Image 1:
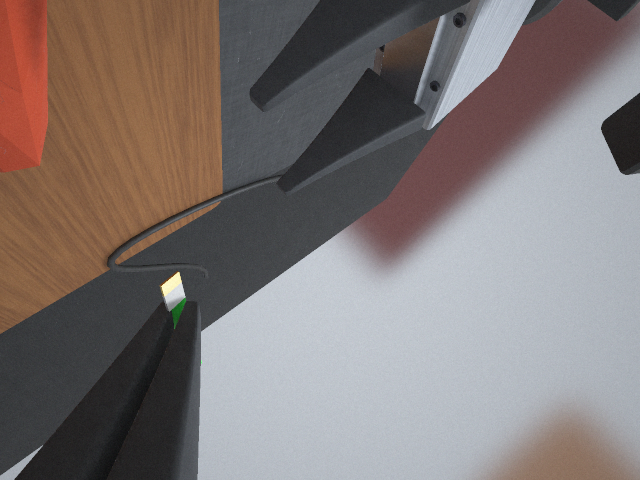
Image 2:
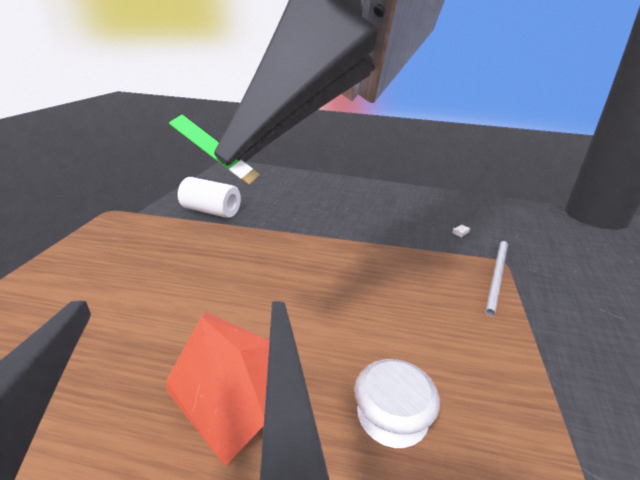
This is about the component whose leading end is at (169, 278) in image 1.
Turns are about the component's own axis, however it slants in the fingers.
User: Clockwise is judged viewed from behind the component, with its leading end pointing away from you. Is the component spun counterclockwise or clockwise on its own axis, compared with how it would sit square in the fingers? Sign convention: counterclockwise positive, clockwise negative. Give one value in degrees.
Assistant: +28

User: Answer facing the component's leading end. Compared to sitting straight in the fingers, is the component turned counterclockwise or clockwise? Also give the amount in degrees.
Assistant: clockwise, 28°
